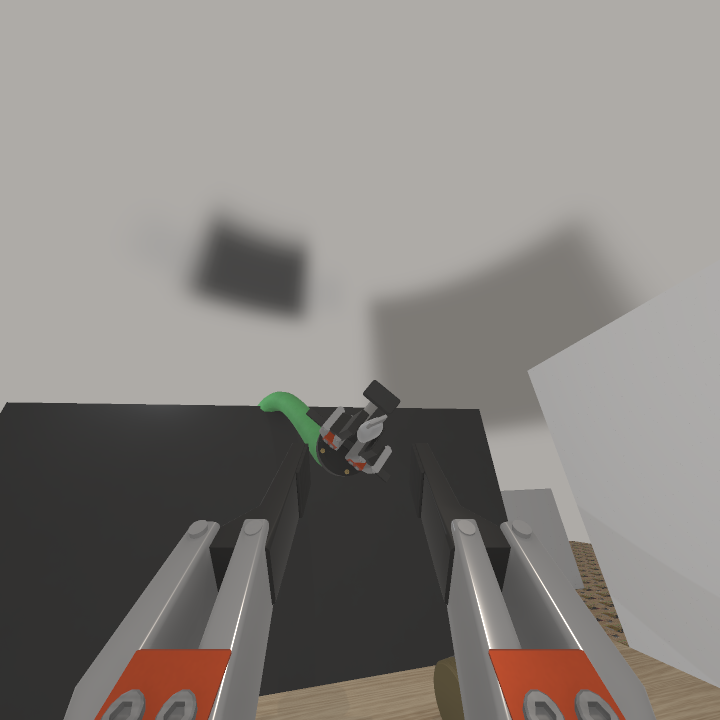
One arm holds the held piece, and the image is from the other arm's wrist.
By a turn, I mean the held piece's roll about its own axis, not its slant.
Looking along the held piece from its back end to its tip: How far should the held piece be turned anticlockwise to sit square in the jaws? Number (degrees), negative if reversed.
-28
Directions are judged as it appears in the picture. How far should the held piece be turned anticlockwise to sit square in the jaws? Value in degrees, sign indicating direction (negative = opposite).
28
